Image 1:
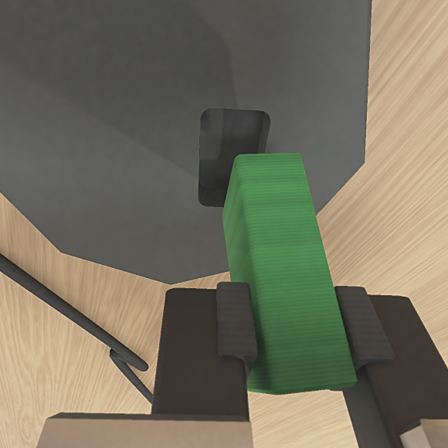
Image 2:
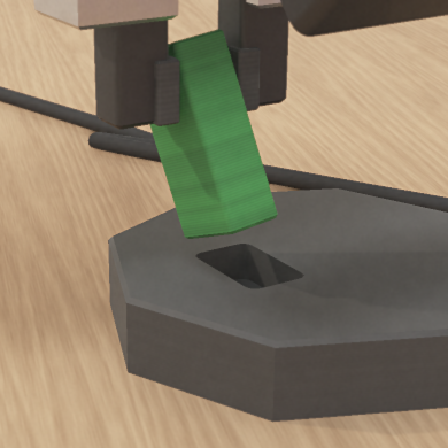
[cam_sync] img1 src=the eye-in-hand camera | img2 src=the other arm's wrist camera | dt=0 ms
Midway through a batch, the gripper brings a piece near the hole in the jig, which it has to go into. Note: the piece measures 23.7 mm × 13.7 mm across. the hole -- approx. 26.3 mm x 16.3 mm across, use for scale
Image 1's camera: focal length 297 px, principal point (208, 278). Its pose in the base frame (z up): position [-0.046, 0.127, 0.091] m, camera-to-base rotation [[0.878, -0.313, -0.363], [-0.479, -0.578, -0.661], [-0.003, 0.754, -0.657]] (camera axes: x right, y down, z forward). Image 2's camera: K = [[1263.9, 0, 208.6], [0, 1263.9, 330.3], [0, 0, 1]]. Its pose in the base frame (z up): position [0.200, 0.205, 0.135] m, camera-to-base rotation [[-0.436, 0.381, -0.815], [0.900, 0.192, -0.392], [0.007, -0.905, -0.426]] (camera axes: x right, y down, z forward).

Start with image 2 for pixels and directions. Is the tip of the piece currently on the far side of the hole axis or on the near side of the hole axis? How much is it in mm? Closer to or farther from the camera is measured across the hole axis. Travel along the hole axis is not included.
3.1 mm to the near side

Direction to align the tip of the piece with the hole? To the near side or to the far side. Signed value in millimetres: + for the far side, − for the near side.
+3.1

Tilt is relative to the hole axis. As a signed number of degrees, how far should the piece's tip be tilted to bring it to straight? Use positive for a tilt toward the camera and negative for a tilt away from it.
-14°

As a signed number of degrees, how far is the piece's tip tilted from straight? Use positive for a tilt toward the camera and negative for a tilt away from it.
+14°

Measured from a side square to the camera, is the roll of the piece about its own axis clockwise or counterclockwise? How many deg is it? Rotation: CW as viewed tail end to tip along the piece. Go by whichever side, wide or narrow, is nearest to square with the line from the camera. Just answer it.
29° counterclockwise

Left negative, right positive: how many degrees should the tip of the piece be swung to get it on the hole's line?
-18°

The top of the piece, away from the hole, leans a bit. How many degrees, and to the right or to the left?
18° to the left
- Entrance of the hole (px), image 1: (230, 164)
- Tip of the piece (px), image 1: (255, 187)
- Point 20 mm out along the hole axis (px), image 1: (235, 211)
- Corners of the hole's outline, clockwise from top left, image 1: (200, 107), (273, 111), (253, 208), (197, 206)
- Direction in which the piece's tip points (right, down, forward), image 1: [-0.10, -0.94, 0.32]
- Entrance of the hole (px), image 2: (248, 265)
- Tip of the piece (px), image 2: (231, 228)
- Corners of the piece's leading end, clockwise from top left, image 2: (187, 239), (229, 223), (276, 217), (233, 234)
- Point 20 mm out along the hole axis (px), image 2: (250, 186)
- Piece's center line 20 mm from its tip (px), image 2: (206, 146)
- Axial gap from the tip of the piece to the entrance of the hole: 10.5 mm
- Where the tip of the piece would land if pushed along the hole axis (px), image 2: (230, 269)
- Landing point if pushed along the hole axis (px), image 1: (251, 165)

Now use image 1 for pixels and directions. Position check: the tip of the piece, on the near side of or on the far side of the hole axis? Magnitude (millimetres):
1.3 mm to the far side

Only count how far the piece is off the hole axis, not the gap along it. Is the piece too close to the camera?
No.
